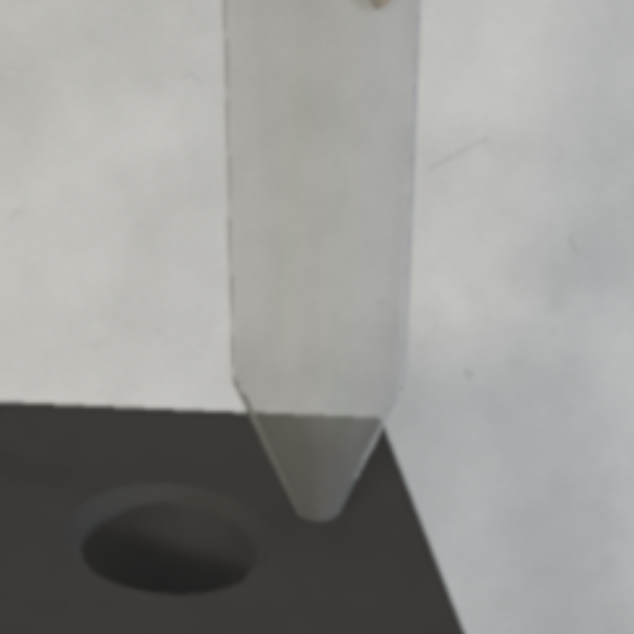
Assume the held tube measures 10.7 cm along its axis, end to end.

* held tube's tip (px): (317, 510)
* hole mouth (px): (169, 535)
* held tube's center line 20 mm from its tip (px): (318, 315)
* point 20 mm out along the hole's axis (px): (183, 342)
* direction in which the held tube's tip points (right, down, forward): [0.04, 0.91, 0.41]
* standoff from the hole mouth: 3.0 mm
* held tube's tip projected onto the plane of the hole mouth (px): (314, 537)

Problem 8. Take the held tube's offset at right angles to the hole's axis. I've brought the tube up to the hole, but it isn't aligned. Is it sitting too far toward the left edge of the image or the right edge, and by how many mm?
The right edge, 13.8 mm

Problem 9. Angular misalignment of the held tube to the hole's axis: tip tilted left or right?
right

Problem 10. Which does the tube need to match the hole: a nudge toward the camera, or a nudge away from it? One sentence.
It needs a nudge toward the camera.

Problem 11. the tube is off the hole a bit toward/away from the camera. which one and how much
away, 2.4 mm
